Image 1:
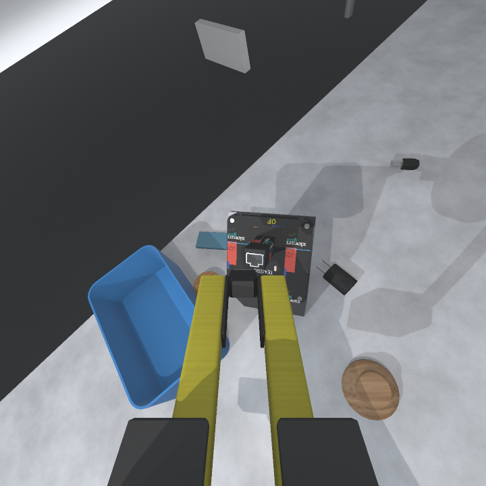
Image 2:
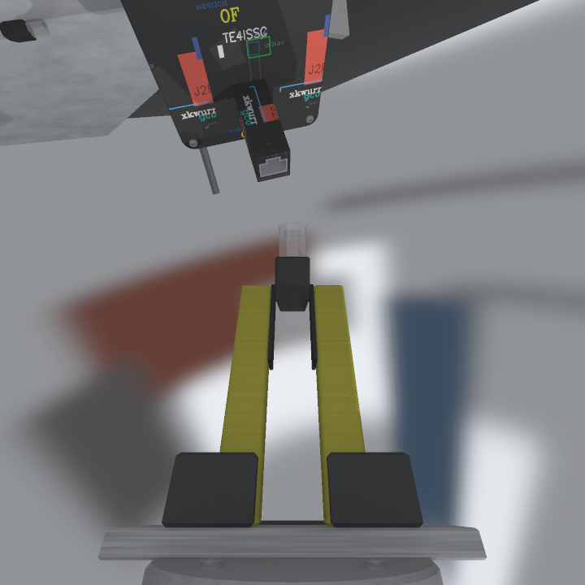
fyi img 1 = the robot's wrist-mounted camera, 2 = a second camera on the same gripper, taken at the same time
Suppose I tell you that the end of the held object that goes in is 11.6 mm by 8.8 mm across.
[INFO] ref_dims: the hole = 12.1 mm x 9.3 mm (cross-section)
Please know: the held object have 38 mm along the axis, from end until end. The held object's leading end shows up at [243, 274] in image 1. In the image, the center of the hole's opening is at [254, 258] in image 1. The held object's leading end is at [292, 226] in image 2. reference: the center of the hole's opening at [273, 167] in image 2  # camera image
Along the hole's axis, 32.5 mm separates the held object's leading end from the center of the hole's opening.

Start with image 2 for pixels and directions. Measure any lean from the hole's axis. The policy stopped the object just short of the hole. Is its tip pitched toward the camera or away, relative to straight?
Its tip is pitched toward the camera.

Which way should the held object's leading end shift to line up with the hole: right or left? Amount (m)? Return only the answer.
0.0000 m

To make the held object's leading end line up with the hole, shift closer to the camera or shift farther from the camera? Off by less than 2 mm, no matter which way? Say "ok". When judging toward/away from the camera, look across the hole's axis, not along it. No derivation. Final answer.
ok

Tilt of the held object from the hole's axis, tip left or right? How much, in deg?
Right, 17 degrees

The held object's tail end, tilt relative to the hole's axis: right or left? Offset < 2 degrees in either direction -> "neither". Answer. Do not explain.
Left
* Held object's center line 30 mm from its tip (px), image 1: [243, 285]
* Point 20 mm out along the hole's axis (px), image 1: [247, 267]
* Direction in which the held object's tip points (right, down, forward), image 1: [0.00, -0.07, 1.00]
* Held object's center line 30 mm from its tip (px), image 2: [292, 292]
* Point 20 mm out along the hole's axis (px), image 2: [284, 203]
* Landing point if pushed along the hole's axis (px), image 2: [273, 167]
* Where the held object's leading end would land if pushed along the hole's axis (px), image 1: [254, 258]
